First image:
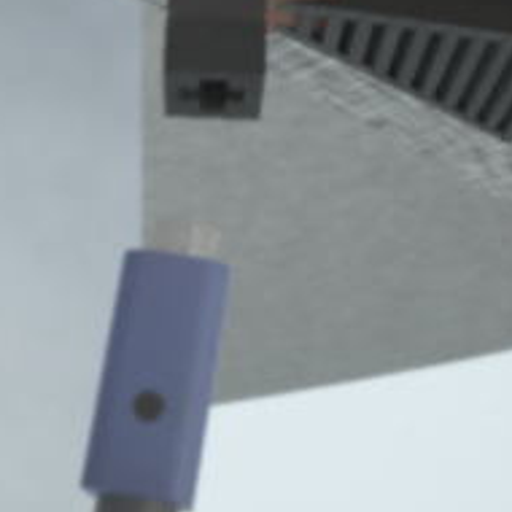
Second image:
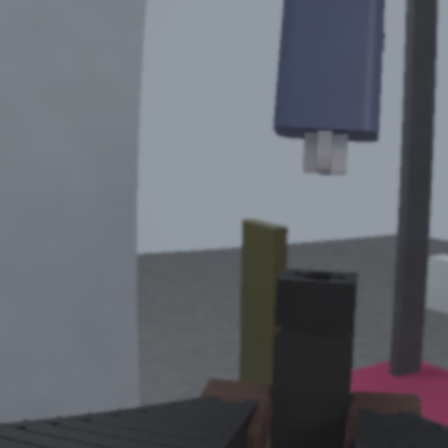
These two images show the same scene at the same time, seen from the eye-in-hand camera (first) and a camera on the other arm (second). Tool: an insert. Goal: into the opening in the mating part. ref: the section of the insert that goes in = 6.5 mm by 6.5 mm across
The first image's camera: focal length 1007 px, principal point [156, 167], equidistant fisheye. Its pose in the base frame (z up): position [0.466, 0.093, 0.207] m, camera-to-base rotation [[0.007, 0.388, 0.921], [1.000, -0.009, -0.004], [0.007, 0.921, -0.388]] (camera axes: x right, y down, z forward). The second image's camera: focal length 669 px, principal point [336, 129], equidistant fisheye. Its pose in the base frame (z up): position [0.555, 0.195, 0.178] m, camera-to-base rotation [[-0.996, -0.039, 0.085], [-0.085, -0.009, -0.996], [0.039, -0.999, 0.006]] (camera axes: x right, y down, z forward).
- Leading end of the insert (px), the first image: [186, 225]
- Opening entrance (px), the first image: [213, 96]
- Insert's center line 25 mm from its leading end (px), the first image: [145, 461]
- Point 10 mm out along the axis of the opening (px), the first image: [209, 180]
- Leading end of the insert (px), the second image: [324, 173]
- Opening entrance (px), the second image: [319, 275]
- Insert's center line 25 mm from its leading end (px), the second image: [334, 14]
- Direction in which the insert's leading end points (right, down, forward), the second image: [-0.06, 0.98, -0.18]
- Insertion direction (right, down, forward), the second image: [-0.05, 1.00, -0.07]
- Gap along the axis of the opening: 15 mm
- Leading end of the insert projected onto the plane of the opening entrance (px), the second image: [319, 273]
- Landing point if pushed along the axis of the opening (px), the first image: [192, 97]
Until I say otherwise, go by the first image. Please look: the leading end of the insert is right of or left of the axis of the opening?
Left
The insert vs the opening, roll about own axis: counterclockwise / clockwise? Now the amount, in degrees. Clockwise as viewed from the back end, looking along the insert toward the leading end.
Counterclockwise, 1°
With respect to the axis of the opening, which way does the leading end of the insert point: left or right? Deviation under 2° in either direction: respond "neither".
Right
